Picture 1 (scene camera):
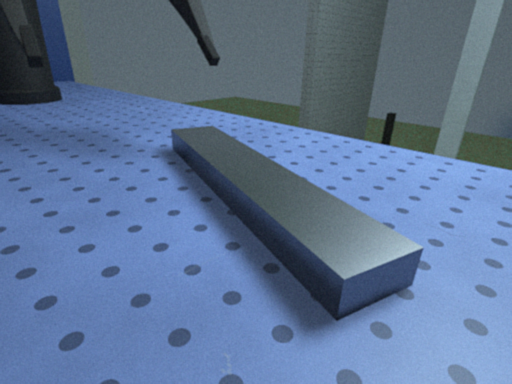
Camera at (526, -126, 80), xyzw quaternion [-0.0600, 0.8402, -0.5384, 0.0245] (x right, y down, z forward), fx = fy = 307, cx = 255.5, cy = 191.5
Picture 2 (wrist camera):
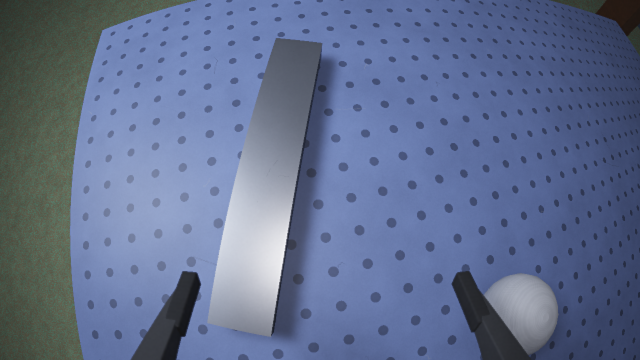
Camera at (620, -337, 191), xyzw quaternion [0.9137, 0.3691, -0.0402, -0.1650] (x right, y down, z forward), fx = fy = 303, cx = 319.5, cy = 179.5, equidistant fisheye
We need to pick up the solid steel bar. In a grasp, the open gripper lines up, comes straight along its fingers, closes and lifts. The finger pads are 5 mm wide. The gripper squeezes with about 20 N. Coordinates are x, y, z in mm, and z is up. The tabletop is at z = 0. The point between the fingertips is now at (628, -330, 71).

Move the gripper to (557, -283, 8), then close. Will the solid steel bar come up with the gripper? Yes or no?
Yes
